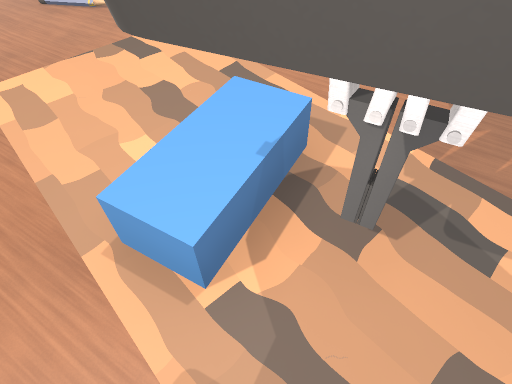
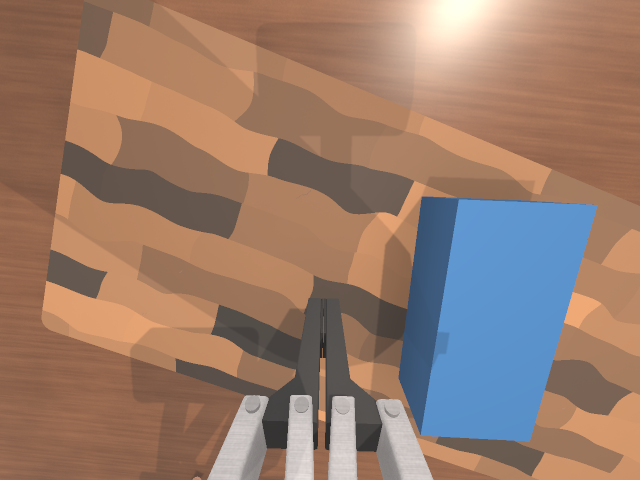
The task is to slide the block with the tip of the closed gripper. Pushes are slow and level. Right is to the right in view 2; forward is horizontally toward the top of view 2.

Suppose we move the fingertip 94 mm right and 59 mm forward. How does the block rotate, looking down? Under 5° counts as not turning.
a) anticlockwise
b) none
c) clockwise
c

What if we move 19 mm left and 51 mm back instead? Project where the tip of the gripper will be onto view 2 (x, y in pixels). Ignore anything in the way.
(290, 391)

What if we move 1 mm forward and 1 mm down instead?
(323, 307)

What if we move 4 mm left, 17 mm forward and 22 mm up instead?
(314, 299)

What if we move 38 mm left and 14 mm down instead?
(257, 298)

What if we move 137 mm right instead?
(590, 313)
